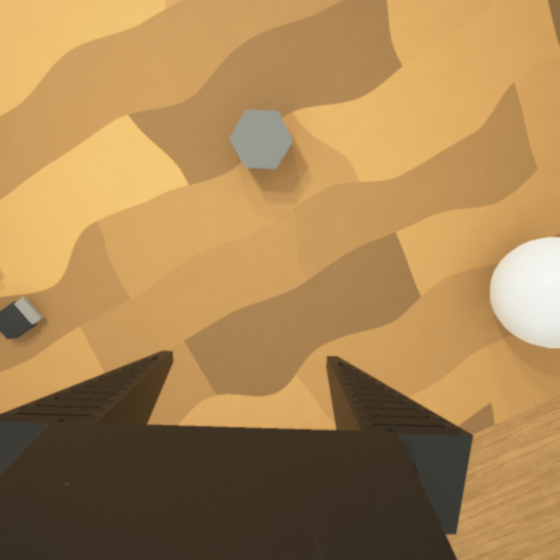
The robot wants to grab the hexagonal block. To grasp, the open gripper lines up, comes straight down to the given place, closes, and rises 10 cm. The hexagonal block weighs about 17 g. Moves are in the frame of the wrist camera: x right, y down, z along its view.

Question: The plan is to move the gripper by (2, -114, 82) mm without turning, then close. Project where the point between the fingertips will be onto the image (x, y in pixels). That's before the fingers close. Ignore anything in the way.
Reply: (262, 145)

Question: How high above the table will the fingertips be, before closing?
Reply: 11 mm

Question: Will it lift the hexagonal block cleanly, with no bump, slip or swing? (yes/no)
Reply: yes
